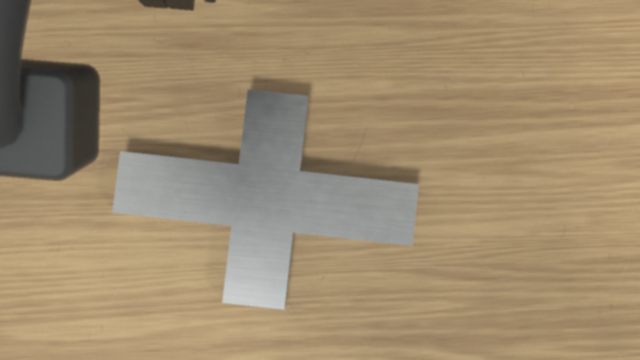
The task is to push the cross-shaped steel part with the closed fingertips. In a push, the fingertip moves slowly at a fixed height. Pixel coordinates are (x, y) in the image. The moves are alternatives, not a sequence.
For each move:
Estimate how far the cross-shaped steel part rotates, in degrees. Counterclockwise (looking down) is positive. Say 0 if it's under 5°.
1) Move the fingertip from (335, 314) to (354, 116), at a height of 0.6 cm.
49
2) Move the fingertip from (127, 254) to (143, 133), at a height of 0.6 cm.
-33
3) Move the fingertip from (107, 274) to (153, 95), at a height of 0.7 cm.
-44
